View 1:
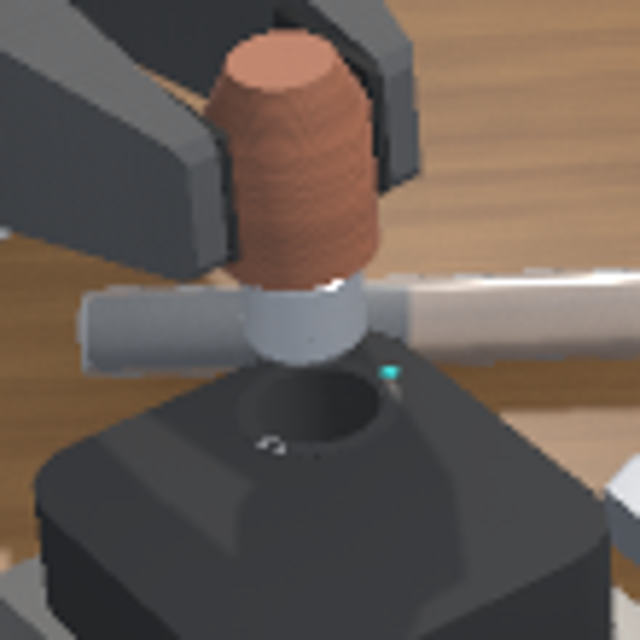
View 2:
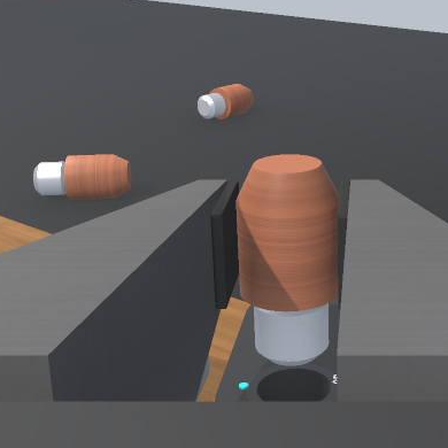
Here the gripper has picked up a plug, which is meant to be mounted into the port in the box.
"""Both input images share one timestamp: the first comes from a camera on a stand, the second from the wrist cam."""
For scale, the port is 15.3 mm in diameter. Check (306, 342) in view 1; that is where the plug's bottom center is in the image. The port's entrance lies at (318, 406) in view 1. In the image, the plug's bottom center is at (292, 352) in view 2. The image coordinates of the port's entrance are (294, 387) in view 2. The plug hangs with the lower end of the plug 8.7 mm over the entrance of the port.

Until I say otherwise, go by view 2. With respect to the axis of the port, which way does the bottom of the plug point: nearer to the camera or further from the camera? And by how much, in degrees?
0°
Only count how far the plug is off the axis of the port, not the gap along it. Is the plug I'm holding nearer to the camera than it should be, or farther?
It's nearer than it should be.
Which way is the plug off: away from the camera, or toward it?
toward
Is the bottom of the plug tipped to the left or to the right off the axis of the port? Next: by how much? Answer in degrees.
0°
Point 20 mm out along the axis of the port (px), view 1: (305, 267)
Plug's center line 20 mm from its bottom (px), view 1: (294, 202)
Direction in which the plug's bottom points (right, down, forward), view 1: [0.06, 0.90, 0.43]
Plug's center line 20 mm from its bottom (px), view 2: (290, 260)
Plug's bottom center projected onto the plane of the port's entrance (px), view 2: (293, 390)
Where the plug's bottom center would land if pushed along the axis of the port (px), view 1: (312, 401)
